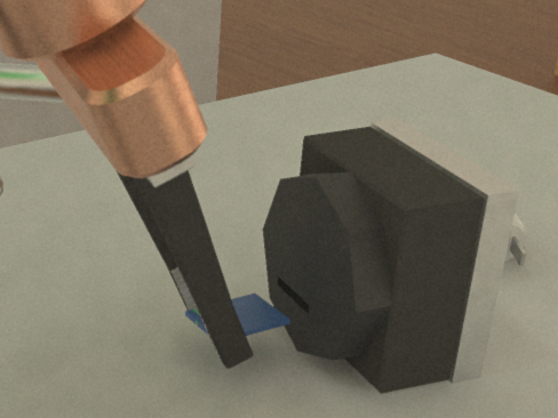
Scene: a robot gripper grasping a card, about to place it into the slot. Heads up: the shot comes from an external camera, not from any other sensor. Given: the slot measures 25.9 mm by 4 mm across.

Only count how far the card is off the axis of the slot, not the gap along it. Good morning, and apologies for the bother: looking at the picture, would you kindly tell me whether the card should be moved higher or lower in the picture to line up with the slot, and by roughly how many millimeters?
Higher, by 3.7 mm
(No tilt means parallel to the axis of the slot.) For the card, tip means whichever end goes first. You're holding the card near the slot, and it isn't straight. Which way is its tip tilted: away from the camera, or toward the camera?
away
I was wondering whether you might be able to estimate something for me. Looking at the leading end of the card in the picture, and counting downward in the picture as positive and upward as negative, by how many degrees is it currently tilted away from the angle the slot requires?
-4°
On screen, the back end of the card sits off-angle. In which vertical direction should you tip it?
Up
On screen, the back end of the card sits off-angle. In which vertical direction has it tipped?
Down
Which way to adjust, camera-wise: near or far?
Near.
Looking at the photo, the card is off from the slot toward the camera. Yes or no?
No
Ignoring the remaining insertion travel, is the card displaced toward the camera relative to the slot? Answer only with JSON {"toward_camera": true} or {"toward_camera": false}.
{"toward_camera": false}
